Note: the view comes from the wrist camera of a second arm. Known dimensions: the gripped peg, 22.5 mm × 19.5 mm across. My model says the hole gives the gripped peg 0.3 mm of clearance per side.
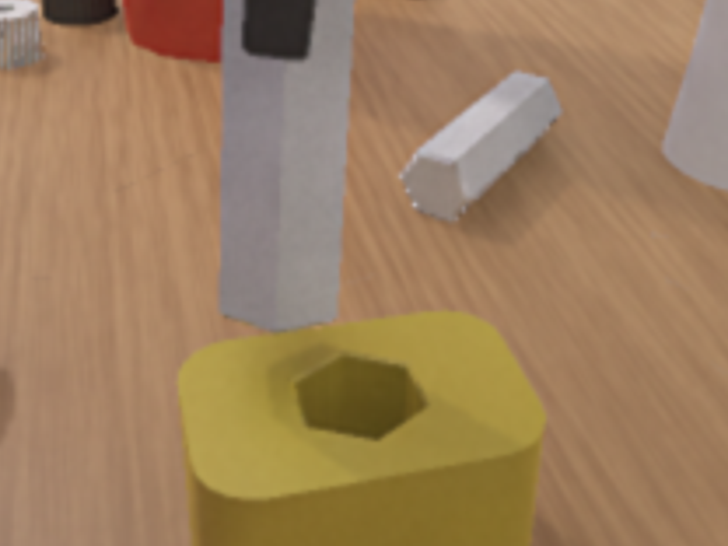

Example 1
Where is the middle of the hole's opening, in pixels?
(359, 392)

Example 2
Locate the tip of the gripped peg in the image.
(280, 307)

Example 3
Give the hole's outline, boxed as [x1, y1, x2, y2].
[294, 353, 423, 436]

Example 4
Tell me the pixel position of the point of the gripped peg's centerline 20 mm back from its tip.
(284, 198)

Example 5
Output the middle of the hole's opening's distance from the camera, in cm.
19.3 cm

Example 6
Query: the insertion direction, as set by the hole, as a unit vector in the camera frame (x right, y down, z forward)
[-0.04, 0.87, 0.49]

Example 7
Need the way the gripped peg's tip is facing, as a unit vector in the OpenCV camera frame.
[-0.08, 0.94, 0.35]

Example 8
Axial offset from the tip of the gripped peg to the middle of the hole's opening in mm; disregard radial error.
10 mm

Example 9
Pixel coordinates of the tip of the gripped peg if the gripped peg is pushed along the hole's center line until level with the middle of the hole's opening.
(281, 352)

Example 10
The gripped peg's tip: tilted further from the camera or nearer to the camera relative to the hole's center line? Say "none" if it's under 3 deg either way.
Nearer

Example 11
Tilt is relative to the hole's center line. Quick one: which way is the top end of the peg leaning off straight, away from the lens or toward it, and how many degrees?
Away from the lens, 9°

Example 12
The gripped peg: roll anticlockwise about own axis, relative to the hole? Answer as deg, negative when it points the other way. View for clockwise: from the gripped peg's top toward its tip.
-15

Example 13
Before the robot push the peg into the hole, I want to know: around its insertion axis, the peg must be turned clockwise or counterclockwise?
Counterclockwise

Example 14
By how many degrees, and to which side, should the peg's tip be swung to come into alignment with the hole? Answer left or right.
3 degrees, right

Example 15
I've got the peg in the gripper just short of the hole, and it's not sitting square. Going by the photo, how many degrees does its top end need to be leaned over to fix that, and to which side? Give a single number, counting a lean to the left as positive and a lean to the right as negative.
3°

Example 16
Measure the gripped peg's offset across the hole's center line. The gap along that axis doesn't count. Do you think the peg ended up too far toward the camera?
No

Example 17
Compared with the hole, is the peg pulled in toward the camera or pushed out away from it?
Pushed out

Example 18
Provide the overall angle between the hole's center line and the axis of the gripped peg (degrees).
9
